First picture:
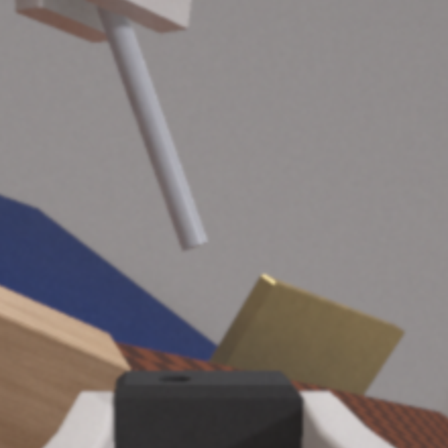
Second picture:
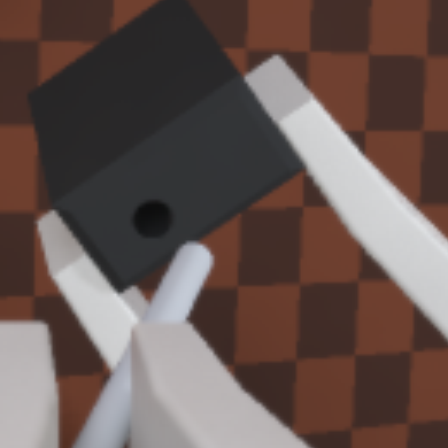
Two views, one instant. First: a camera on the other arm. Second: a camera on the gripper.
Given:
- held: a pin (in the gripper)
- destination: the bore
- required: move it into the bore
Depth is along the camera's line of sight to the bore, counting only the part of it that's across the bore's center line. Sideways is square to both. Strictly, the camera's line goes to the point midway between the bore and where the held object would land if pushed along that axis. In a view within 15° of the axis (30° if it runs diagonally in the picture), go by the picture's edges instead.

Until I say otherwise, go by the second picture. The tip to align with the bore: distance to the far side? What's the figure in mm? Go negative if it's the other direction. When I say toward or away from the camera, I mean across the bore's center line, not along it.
+1
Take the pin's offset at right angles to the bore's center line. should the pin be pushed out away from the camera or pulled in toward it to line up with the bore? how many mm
pushed out away from the camera, 1 mm
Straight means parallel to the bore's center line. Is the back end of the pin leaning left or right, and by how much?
Left, 21°
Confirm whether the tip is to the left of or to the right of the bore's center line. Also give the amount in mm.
3 mm right
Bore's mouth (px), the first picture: x=174, y=378
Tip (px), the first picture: x=195, y=246
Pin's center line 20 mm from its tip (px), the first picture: x=153, y=129
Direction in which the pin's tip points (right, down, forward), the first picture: [0.34, 0.94, 0.04]
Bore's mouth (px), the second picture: x=152, y=220
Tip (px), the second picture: x=194, y=259
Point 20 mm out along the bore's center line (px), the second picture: x=173, y=274
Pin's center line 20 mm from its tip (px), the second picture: x=155, y=335
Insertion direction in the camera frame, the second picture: [-0.03, -0.36, 0.93]
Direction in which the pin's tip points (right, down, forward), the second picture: [0.32, -0.42, 0.85]
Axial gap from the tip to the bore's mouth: 22 mm
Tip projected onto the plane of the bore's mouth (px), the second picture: x=169, y=202
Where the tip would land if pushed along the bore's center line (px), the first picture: x=193, y=377
